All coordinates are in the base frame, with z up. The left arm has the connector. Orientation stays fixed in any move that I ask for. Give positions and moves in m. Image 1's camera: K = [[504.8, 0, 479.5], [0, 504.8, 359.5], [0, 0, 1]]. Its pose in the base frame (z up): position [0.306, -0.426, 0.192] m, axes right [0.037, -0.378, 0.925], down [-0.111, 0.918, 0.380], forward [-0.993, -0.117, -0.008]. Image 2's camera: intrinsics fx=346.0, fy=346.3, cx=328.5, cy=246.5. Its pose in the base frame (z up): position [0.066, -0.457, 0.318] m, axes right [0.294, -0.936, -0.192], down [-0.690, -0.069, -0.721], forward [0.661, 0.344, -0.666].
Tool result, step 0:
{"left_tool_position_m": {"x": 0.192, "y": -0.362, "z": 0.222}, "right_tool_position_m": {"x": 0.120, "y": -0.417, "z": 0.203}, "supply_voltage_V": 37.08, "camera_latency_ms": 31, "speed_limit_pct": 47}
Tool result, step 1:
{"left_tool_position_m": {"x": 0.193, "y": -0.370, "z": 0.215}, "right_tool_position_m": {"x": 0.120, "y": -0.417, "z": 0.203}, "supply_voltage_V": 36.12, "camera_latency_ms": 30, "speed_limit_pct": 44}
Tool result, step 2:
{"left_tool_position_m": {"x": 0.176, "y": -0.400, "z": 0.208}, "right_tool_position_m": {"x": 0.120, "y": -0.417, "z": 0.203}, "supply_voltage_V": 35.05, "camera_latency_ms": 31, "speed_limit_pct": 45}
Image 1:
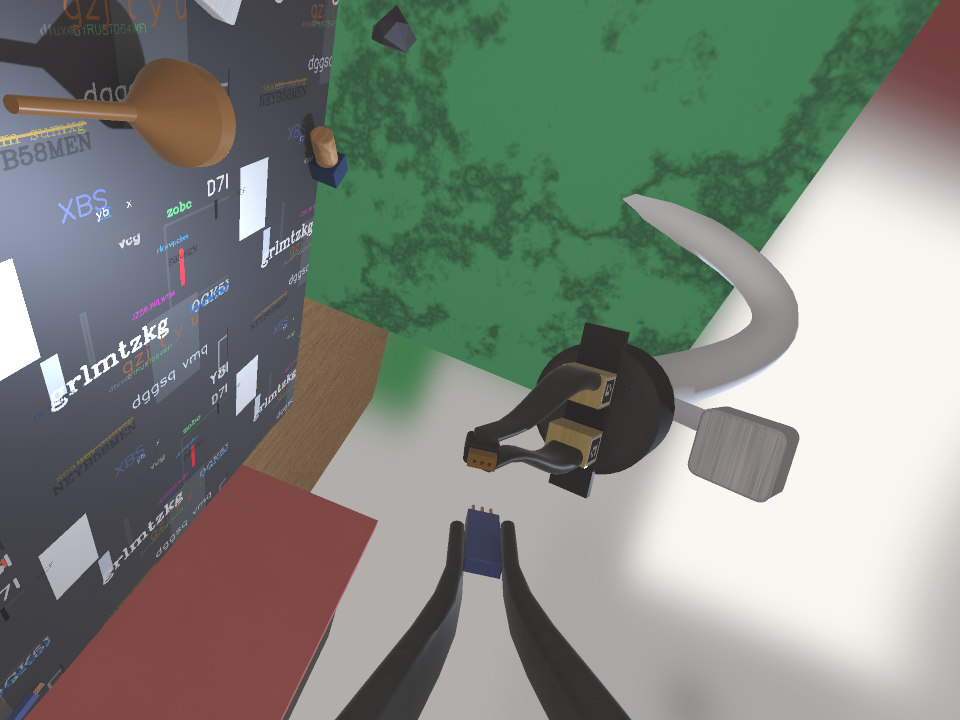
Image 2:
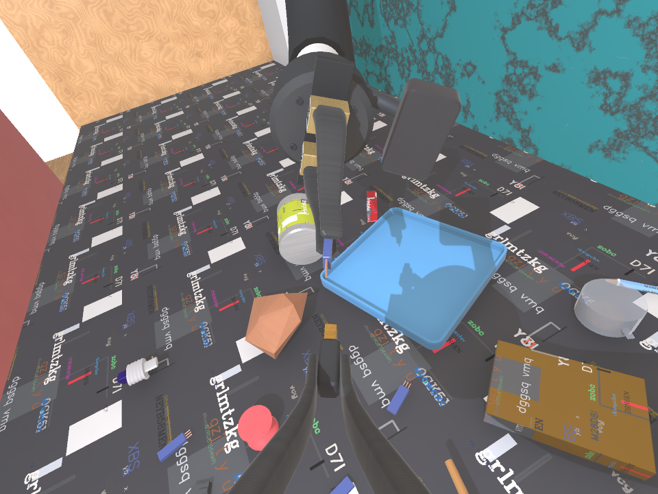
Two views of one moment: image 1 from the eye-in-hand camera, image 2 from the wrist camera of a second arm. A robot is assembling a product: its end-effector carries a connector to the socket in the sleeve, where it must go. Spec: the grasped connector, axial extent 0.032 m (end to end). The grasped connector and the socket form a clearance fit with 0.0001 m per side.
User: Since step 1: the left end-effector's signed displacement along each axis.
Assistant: {"x": -0.017, "y": -0.030, "z": -0.007}

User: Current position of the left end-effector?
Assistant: {"x": 0.176, "y": -0.400, "z": 0.208}

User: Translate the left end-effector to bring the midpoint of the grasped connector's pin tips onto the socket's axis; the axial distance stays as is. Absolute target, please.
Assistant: {"x": 0.177, "y": -0.403, "z": 0.207}
